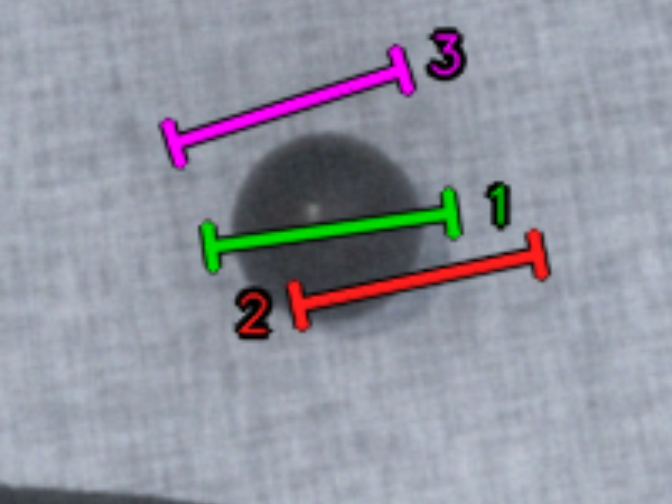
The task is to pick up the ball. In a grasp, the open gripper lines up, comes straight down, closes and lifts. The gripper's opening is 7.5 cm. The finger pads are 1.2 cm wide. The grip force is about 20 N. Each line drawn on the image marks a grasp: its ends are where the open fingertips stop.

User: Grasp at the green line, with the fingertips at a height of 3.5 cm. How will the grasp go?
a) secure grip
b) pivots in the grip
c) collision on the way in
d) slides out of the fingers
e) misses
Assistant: a
